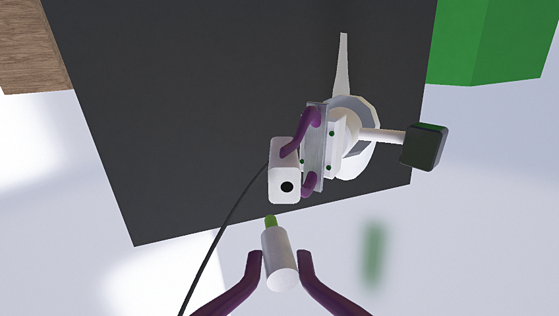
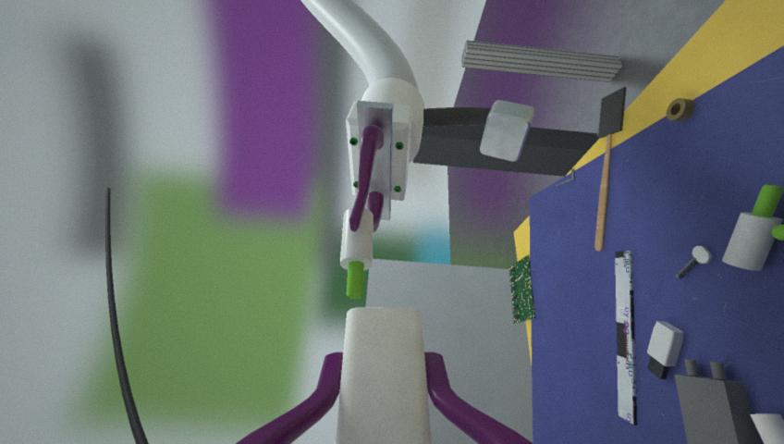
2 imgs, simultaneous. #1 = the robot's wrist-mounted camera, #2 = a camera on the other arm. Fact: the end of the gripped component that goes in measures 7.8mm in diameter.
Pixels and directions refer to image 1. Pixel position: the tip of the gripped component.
(270, 218)

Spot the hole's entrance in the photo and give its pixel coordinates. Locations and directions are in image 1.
(286, 187)

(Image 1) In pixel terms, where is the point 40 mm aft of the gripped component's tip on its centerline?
(281, 270)

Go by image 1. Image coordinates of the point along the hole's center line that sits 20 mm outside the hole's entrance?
(288, 204)

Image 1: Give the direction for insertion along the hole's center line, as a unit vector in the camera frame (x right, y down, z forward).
[0.00, -0.41, 0.91]

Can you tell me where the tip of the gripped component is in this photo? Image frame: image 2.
(354, 296)

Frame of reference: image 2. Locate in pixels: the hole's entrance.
(382, 318)

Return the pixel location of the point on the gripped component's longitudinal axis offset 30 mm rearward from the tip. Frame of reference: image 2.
(357, 240)

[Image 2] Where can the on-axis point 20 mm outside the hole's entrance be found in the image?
(382, 277)

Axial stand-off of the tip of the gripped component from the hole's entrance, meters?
0.017 m

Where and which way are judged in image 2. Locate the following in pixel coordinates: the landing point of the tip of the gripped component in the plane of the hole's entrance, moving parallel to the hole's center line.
(352, 331)

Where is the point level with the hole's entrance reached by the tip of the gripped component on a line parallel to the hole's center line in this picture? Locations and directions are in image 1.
(270, 203)

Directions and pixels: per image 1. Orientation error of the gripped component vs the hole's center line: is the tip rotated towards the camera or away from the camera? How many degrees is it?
0°

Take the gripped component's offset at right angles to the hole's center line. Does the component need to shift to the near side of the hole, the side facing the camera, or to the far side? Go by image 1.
near

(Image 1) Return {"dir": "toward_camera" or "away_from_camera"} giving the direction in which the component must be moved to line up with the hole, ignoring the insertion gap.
{"dir": "toward_camera"}

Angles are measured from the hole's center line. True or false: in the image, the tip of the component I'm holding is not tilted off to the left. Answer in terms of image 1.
False

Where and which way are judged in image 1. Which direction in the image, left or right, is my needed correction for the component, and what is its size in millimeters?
Right, 11 mm

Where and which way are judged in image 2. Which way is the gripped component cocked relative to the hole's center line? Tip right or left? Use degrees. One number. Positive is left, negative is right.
-1

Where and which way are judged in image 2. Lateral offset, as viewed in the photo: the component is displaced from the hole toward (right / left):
Left
